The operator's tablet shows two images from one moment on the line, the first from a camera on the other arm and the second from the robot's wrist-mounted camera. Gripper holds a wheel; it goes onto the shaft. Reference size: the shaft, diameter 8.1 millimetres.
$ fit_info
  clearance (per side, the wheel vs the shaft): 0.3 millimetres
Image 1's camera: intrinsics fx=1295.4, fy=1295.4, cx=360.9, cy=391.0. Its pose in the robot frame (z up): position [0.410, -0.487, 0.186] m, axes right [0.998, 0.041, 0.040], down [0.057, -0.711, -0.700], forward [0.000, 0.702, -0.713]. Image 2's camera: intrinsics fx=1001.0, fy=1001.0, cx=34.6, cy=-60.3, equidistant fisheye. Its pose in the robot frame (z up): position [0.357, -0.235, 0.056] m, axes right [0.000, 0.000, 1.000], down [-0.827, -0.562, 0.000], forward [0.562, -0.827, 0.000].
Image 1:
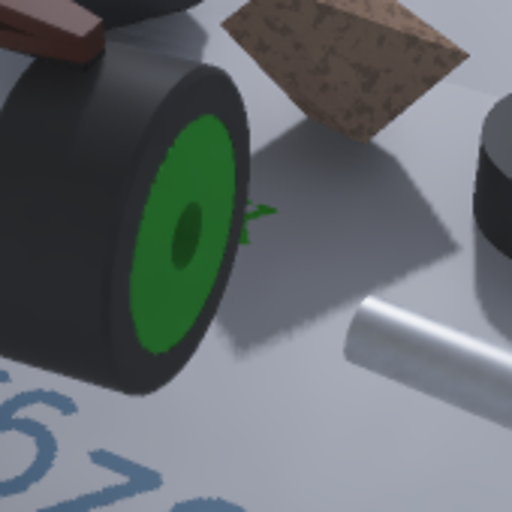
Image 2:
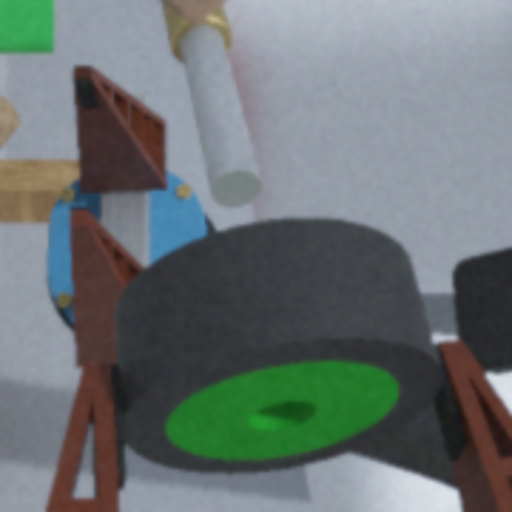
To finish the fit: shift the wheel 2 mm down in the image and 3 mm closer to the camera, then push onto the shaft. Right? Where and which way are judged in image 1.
Not yet. Tilt the wheel's back end 6.7 degrees up in the image and 7.0 degrees farther from the camera, pivoting on its leading end. Then make that move, and guide it straight on.
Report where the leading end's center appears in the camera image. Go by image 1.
(187, 236)
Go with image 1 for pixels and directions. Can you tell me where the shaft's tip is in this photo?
(361, 328)
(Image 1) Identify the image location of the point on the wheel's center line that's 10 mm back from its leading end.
(112, 216)
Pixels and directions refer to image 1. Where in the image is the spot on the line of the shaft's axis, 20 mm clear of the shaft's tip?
(212, 267)
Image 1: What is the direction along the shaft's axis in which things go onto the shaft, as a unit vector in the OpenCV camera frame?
[0.87, 0.37, -0.32]
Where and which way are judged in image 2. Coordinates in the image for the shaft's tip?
(236, 189)
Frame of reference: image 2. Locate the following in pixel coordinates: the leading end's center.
(265, 301)
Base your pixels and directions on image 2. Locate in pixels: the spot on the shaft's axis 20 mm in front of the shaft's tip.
(257, 285)
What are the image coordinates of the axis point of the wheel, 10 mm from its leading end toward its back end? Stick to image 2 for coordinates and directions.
(275, 366)
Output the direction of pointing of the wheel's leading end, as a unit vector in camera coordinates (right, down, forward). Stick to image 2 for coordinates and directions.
[-0.01, -0.62, 0.78]
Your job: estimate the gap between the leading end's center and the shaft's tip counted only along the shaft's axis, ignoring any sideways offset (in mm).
26
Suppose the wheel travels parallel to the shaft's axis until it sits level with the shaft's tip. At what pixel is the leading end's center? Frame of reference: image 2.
(235, 172)
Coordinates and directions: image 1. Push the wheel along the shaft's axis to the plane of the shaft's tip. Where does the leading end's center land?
(377, 312)
